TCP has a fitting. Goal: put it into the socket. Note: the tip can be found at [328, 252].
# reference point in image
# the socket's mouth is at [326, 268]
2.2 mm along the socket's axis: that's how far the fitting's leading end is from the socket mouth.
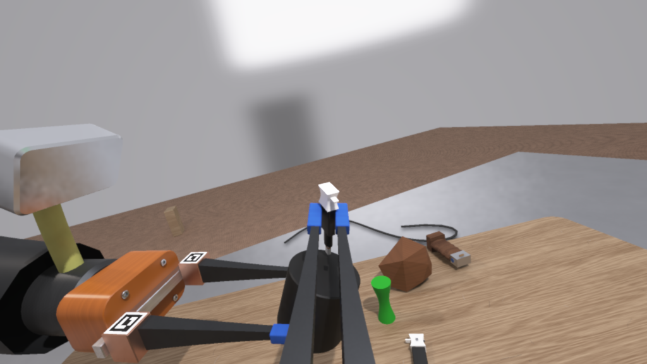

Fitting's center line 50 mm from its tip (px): [328, 191]
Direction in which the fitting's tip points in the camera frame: [-0.01, 0.88, 0.47]
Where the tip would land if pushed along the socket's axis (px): [327, 255]
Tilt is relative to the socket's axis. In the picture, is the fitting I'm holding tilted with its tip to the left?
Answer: No
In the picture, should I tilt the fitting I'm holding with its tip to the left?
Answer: Yes
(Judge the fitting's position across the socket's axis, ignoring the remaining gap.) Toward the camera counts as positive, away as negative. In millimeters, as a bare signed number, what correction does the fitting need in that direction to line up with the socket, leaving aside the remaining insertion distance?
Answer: 15
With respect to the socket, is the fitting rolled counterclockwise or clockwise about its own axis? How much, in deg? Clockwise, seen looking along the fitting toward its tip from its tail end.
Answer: Unclear from this view: somewhere between 16 degrees counterclockwise and 71 degrees counterclockwise. I'd look again from closer, or from another side.
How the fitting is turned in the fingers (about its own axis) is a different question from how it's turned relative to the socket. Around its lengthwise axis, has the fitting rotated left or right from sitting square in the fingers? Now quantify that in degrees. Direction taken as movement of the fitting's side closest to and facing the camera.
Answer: Unclear from this view: probably between 11 degrees right and 66 degrees right. I'd look again from closer, or from another side.
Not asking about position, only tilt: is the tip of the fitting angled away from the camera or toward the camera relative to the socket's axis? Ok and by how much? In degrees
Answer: Away, 13 degrees
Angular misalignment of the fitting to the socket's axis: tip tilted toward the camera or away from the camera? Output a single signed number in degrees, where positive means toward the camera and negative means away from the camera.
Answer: -13
